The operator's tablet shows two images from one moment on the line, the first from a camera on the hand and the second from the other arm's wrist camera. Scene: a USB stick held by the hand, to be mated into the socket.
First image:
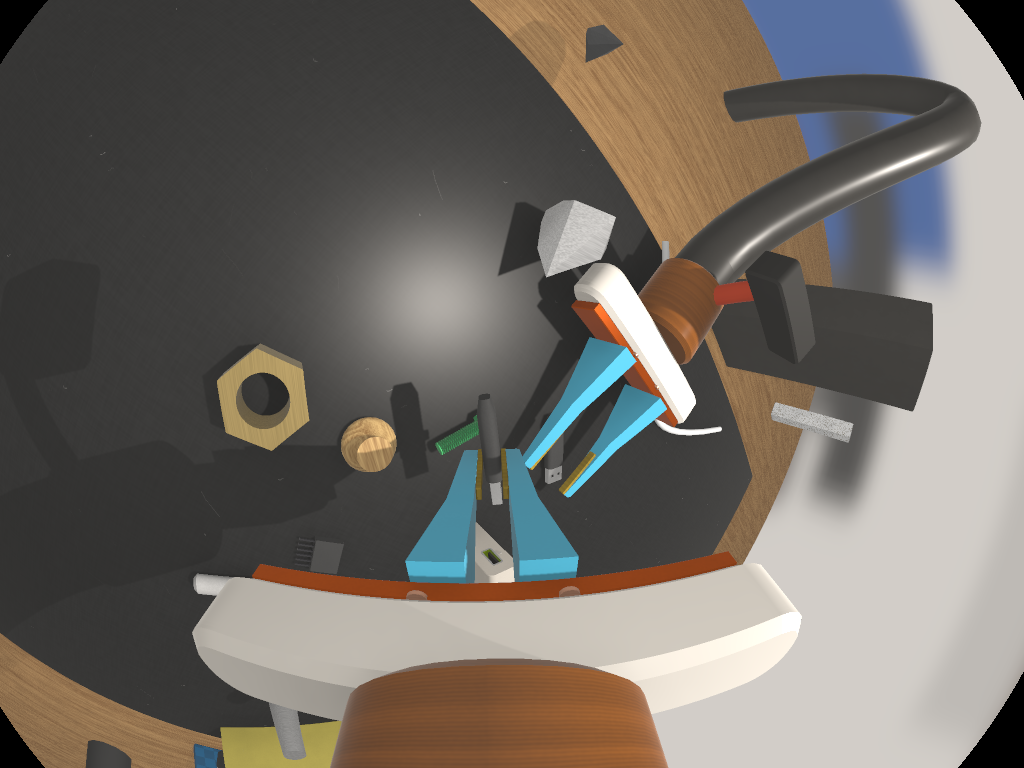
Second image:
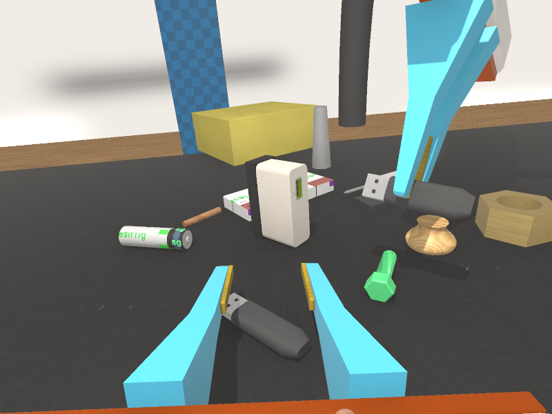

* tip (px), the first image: [497, 497]
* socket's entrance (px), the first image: [491, 556]
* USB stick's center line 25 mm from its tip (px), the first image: [491, 450]
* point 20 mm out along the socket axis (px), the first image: [489, 528]
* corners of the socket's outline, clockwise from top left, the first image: [482, 552], [489, 548], [501, 560], [493, 564]
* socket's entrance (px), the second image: [298, 188]
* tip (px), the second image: [366, 185]
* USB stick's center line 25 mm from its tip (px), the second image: [414, 195]
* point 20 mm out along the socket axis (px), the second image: [326, 194]
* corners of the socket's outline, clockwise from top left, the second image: [295, 180], [300, 177], [301, 196], [296, 199]
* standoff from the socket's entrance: 45.2 mm
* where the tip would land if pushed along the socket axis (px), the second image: [298, 172]
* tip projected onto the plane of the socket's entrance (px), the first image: [502, 566]
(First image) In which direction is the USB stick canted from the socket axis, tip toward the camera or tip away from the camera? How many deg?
1° toward
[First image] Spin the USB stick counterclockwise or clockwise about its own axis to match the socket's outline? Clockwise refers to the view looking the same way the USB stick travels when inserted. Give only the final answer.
counterclockwise
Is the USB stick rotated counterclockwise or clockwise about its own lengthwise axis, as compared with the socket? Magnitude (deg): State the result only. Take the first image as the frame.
30° clockwise
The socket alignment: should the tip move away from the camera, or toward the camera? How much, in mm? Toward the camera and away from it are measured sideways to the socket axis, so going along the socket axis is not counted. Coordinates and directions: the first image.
9.0 mm away
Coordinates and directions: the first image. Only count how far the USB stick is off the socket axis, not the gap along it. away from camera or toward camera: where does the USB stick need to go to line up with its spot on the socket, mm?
away from camera, 9.0 mm
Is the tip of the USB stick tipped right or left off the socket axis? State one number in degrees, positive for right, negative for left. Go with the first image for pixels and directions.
3
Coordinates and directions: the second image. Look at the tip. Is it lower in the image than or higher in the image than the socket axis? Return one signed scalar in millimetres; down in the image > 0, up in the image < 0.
-9.4
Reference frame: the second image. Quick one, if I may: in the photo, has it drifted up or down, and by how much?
Up, 9.4 mm
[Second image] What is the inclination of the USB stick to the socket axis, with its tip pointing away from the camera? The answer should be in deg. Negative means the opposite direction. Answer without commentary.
-3
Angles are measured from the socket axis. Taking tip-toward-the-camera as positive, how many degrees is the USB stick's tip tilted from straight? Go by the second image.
3 degrees
